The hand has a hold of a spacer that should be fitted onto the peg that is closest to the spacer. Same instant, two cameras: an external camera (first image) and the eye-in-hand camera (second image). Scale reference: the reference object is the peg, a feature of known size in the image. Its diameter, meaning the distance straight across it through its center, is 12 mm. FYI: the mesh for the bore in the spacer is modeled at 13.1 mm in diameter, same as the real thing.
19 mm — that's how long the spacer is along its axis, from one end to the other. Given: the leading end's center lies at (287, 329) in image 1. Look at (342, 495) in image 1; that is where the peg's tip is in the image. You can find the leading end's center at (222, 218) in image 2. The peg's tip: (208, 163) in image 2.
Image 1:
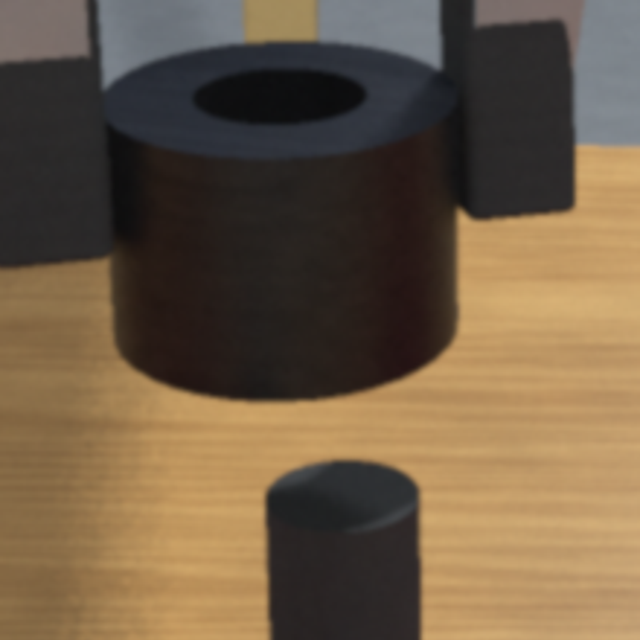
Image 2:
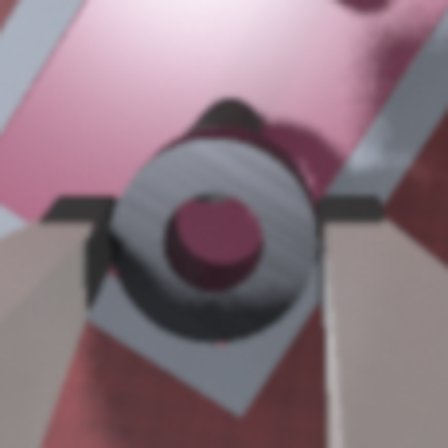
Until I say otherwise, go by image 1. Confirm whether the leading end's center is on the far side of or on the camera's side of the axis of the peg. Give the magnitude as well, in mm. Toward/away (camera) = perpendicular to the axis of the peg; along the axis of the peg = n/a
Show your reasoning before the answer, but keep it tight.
Leading end at (287, 329), peg at (342, 495)
Gap along the axis ≈ 11.7 mm
Pushed straight on, it lands at (291, 463)
Its miss has a component of 34.1 px away from the camera
Scale that way ≈ 5.93 px/mm
Offset = 34.1 / 5.93 = 5.8 mm
So: Far side, 5.8 mm
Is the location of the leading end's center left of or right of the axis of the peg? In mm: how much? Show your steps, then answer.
Leading end at (287, 329), peg at (342, 495)
Gap along the axis ≈ 11.7 mm
Pushed straight on, it lands at (291, 463)
Its miss has a component of 50.8 px left
Scale that way ≈ 12.84 px/mm
Offset = 50.8 / 12.84 = 4.0 mm
So: Left, 4.0 mm
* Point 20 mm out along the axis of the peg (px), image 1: (338, 257)
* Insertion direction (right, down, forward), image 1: [-0.03, 0.94, 0.35]
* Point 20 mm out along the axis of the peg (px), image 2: (197, 182)
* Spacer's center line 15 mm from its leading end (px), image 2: (215, 236)
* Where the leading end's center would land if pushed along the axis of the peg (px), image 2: (227, 205)
